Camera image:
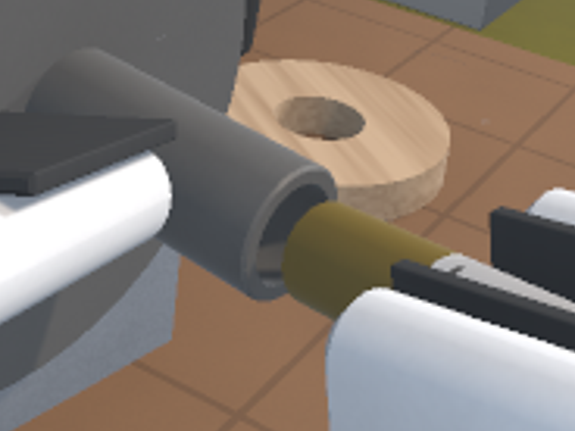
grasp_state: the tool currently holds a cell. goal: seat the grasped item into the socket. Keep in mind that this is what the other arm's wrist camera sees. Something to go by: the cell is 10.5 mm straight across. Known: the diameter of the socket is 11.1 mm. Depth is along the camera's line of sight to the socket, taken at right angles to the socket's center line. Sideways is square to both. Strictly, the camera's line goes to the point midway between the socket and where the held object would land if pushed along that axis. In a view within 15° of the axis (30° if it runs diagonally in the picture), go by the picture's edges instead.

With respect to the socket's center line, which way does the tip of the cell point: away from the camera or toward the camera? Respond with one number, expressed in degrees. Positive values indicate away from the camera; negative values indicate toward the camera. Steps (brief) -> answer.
If it were straight, the cell would be seen about 61° from end-on
It's seen about 47° from end-on
Its back end leans 61 - 47 = 14° toward the camera, so its tip points away from the camera
Answer: +14
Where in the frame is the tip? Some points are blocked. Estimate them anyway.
[320, 251]
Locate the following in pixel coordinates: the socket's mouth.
[293, 235]
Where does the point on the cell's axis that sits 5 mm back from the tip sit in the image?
[354, 268]
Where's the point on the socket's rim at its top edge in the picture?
[320, 185]
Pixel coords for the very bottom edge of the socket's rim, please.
[266, 285]
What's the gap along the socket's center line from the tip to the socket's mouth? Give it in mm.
3.6 mm
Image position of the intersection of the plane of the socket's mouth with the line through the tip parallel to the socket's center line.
[292, 235]
